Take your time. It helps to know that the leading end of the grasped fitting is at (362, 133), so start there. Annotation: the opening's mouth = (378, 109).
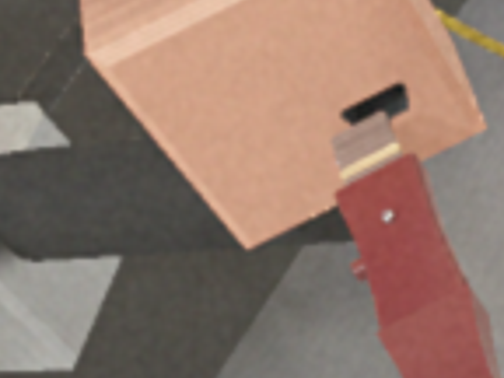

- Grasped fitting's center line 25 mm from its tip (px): (437, 334)
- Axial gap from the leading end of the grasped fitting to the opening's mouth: 2.0 mm
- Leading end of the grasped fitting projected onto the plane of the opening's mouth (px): (358, 119)
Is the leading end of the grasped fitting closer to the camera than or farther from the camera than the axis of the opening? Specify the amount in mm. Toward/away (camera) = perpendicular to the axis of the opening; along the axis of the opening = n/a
Farther, 0.5 mm
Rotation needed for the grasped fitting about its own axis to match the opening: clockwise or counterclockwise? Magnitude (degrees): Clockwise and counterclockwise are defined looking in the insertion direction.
Counterclockwise, 1°
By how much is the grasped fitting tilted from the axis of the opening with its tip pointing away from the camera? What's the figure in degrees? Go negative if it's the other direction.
-1
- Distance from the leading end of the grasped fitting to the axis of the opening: 2.1 mm
